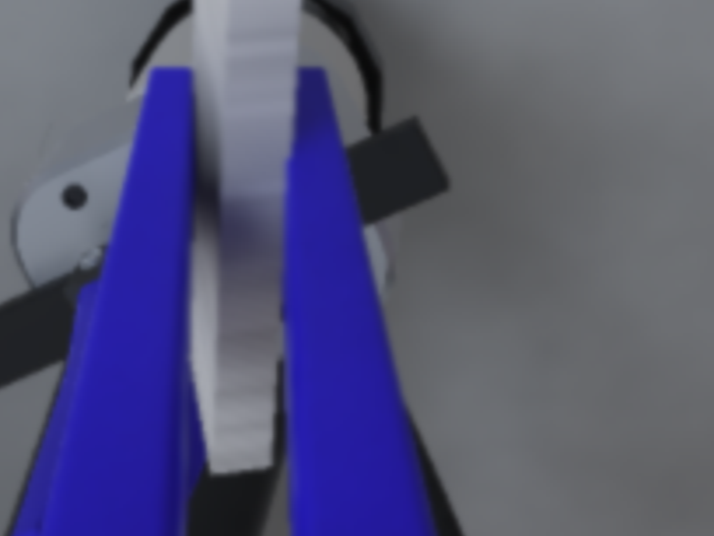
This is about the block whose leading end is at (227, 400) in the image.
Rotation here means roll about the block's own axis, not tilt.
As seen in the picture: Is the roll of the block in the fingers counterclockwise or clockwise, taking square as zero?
counterclockwise

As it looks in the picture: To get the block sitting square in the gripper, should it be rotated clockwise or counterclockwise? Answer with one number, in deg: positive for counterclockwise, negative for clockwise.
-10

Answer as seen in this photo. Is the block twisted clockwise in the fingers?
no

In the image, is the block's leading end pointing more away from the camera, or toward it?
away
